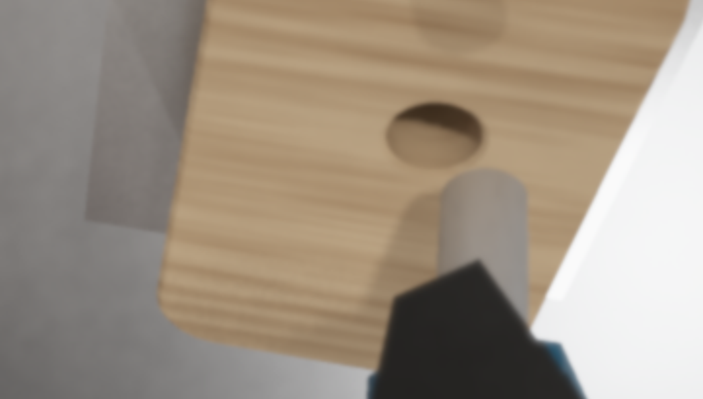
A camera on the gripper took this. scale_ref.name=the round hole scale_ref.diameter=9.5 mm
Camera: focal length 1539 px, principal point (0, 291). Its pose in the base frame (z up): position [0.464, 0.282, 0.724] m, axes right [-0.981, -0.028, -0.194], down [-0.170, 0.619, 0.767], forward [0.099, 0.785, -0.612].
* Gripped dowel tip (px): (483, 198)
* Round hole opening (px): (433, 140)
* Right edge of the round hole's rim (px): (483, 139)
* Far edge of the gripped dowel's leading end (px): (482, 228)
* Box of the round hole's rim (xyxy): [385, 106, 482, 173]
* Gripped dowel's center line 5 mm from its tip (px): (483, 236)
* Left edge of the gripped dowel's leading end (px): (440, 198)
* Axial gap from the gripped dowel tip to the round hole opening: 9.7 mm
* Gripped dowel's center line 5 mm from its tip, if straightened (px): (483, 238)
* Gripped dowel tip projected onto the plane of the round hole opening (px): (483, 126)
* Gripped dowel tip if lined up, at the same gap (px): (431, 211)

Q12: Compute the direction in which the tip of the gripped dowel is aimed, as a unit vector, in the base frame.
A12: [-0.02, 0.03, -1.00]

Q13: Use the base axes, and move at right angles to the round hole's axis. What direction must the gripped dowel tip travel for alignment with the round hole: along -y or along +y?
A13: +y

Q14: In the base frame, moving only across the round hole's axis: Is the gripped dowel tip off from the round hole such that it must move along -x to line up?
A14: No

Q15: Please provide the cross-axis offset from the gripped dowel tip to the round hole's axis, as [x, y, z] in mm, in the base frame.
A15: [4.2, 2.9, 0.0]

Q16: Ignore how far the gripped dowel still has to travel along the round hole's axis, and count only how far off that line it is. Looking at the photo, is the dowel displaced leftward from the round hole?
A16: No

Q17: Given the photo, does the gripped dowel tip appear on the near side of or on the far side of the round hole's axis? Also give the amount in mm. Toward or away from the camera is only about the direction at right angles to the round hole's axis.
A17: 1.8 mm to the near side

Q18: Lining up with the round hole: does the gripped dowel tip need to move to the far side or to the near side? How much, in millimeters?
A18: 1.8 mm to the far side
